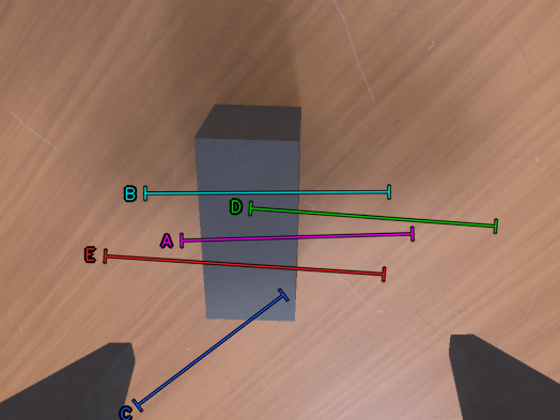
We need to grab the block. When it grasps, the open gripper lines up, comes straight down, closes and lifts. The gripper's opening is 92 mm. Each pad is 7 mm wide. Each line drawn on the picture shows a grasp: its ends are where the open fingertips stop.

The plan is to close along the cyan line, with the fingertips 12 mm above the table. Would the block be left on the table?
No.
